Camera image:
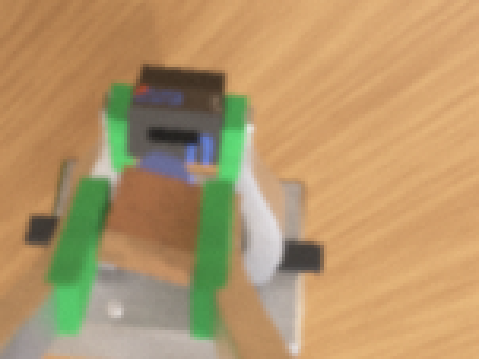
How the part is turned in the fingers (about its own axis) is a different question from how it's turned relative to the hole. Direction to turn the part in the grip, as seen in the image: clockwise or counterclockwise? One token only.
counterclockwise

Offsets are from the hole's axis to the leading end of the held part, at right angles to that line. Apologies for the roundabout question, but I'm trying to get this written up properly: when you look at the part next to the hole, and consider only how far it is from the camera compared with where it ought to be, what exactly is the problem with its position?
It's too close to the camera

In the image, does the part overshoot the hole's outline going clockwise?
Yes.

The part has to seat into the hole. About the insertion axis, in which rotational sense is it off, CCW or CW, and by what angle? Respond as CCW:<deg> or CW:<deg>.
CW:11

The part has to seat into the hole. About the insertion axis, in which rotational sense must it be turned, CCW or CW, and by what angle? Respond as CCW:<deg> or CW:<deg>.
CCW:11
